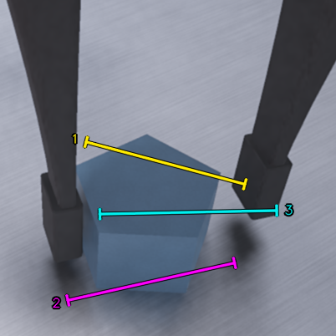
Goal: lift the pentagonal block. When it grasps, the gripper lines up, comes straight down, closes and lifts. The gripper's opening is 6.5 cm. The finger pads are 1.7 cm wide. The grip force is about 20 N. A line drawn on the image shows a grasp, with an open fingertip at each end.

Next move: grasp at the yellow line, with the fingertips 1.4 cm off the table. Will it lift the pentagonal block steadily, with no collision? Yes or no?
No
